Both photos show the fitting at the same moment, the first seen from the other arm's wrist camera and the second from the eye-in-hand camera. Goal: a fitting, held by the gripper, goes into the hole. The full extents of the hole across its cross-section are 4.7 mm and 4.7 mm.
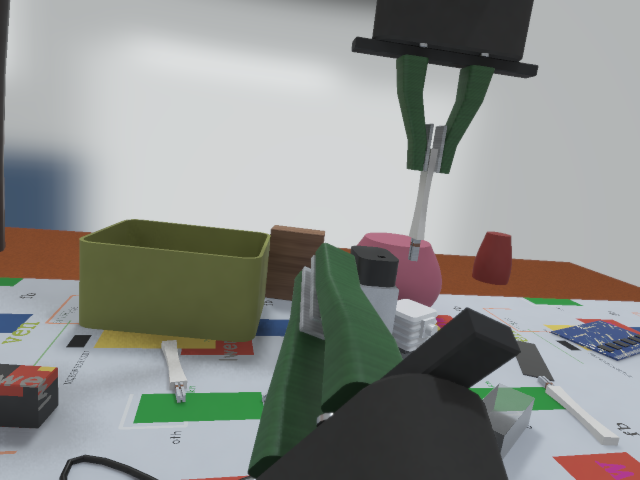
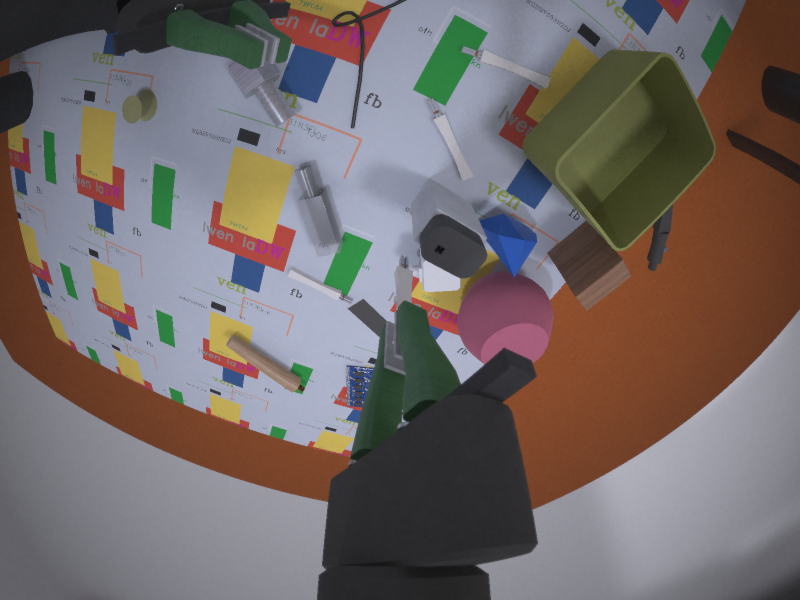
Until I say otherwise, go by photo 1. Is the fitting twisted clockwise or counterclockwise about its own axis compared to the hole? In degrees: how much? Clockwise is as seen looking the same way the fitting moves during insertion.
Unclear from this view: probably between 4° clockwise and 33° counterclockwise. I'd look again from closer, or from another side.
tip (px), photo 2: [403, 258]
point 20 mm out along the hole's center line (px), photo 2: [443, 268]
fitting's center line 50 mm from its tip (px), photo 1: [426, 177]
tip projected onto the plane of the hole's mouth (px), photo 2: [403, 255]

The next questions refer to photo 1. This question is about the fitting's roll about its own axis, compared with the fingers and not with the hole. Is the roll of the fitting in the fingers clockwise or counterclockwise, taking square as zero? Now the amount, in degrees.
Unclear from this view: probably between 4° clockwise and 34° counterclockwise. I'd look again from closer, or from another side.
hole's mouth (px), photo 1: [381, 256]
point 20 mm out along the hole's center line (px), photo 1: [386, 225]

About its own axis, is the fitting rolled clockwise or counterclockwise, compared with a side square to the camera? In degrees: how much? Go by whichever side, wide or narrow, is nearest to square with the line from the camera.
Hard to tell from this view: somewhere between 10° counterclockwise and 76° counterclockwise. A closer look or another angle would help.
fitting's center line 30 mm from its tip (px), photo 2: [403, 290]

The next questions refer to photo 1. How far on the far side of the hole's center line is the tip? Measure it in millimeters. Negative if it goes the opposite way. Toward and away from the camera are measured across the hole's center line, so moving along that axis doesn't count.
-10.2

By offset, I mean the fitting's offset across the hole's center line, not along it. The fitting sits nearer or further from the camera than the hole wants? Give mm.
Nearer, 10.2 mm.
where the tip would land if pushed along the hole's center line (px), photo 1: [411, 265]
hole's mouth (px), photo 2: [439, 249]
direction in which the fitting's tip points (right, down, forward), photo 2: [0.00, -0.63, 0.77]
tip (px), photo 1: [412, 260]

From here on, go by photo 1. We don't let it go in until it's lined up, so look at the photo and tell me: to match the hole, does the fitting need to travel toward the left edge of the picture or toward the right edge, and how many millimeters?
Toward the left edge, 19.0 mm
